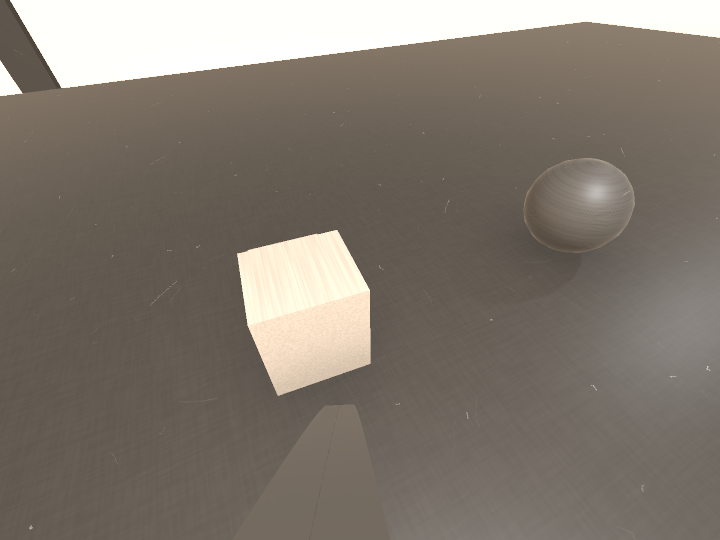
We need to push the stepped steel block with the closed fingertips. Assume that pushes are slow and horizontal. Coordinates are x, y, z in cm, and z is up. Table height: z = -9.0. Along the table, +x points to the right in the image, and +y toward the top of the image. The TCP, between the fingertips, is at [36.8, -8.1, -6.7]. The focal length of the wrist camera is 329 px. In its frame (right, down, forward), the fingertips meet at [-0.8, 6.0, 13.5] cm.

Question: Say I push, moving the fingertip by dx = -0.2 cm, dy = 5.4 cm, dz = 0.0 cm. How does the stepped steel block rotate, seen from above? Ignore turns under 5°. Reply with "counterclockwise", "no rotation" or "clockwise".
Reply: counterclockwise

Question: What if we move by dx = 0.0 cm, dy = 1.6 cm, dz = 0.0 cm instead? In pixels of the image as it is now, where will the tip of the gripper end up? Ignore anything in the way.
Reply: [342, 379]

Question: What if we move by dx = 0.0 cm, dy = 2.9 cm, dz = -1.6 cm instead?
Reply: [345, 371]

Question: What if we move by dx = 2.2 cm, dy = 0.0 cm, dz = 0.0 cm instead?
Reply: [395, 414]

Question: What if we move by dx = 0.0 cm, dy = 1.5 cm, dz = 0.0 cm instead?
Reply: [341, 381]

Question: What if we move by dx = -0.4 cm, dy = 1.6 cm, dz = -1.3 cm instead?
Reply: [335, 392]

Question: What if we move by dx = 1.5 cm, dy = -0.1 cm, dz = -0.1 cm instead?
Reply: [376, 418]

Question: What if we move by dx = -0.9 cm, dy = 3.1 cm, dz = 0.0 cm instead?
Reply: [325, 350]
